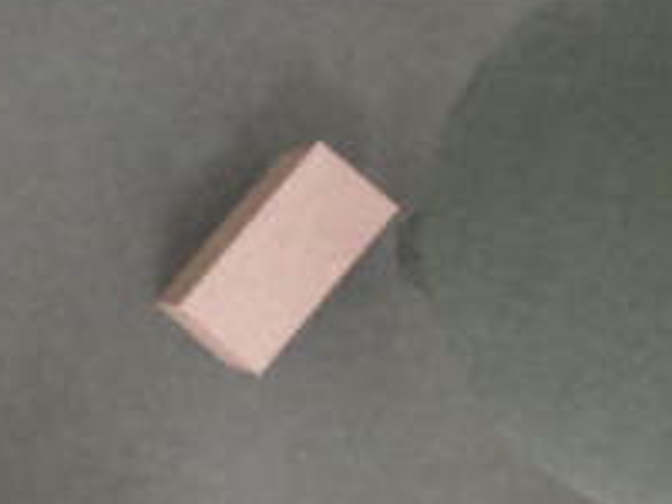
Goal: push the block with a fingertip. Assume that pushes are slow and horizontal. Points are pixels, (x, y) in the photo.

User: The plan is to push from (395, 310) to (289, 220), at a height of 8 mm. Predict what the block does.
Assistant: It slides, and turns counterclockwise by about 40° (seen from above).
